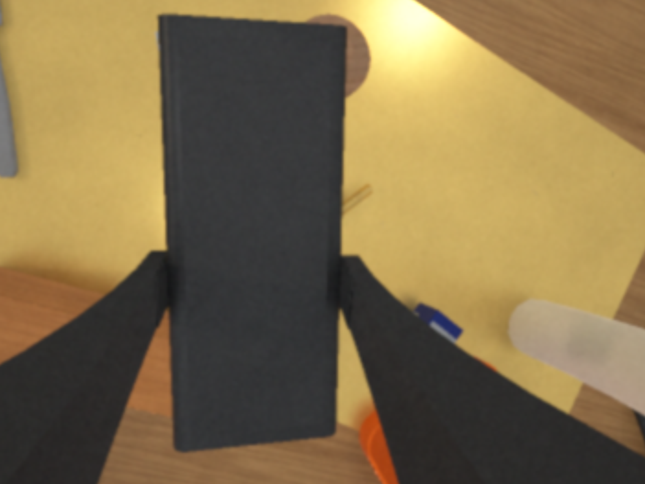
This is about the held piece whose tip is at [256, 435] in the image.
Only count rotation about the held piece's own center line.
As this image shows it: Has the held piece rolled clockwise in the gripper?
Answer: no

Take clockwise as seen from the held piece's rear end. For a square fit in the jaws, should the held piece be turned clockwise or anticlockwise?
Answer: clockwise

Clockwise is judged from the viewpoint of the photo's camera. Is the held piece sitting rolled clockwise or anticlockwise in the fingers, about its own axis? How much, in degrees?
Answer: anticlockwise, 6.2°

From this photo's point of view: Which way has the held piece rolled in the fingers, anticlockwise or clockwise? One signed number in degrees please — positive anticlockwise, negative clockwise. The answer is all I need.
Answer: 6.2
